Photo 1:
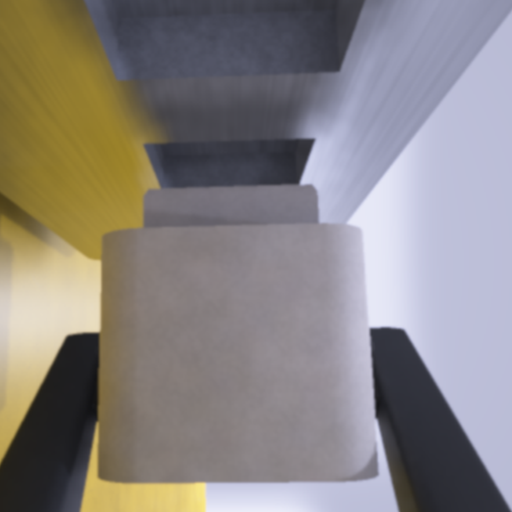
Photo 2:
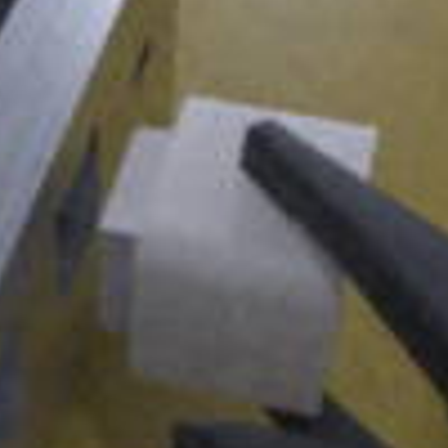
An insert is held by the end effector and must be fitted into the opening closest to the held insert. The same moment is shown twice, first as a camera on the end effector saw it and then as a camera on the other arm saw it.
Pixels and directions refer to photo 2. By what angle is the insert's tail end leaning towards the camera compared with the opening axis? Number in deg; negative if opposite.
0
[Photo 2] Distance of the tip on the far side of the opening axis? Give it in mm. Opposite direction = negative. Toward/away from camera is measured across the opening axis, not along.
0.0
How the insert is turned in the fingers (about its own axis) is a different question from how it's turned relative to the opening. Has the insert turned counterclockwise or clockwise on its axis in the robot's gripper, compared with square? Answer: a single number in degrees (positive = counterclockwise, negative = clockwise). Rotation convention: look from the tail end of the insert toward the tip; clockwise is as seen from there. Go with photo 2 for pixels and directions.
0
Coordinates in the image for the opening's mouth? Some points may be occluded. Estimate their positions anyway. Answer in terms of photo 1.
[229, 170]
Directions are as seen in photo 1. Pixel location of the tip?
[230, 208]
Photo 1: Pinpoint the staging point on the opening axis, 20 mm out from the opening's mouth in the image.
[232, 282]
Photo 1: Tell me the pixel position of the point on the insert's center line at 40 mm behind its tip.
[236, 448]
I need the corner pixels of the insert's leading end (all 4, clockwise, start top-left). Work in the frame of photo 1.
[148, 188], [312, 184], [295, 224], [167, 227]
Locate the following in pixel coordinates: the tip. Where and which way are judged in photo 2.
[116, 226]
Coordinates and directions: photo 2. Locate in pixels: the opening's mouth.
[79, 218]
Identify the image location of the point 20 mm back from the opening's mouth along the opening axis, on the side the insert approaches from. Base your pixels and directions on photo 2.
[186, 240]
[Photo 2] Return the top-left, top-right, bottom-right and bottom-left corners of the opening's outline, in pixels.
[98, 117], [98, 218], [59, 318], [56, 219]
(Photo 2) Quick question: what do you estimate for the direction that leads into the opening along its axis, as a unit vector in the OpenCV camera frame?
[-0.95, -0.20, 0.26]
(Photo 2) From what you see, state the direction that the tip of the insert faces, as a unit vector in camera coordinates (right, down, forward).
[-0.95, -0.20, 0.26]
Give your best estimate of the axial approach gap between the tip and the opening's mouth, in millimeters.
7.0 mm
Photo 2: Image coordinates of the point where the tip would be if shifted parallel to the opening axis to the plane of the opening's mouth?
[79, 218]
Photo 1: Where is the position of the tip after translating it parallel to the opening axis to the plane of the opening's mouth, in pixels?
[229, 170]
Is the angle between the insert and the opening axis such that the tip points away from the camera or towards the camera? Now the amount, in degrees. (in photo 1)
0°
